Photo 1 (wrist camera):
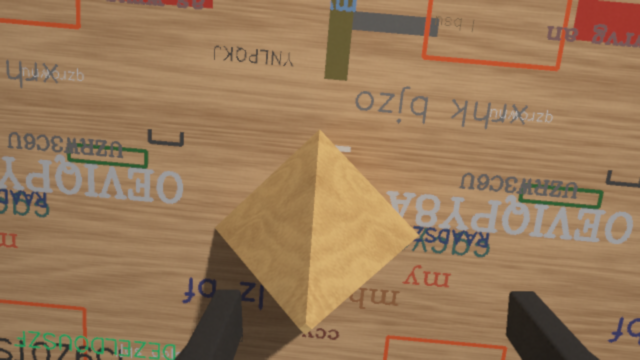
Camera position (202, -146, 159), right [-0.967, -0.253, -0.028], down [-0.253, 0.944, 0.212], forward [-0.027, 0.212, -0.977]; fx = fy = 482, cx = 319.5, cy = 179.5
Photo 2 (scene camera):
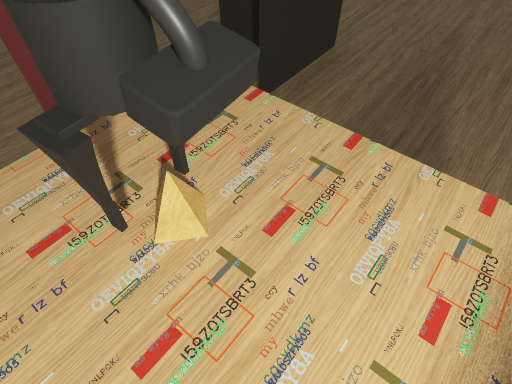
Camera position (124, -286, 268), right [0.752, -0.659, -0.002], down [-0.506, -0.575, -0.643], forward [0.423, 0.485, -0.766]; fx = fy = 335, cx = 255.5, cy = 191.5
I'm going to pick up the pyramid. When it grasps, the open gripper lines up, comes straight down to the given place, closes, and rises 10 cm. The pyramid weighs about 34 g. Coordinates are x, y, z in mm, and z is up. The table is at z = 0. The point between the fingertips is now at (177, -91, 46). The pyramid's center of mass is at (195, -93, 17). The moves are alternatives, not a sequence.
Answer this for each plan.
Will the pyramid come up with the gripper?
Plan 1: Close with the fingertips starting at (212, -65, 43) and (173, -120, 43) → Yes
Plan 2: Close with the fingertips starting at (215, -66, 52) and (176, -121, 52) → Yes
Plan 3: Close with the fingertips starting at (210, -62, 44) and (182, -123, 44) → Yes
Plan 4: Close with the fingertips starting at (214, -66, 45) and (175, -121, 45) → Yes
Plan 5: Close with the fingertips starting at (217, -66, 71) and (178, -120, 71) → No
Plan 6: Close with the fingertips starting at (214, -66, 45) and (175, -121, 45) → Yes
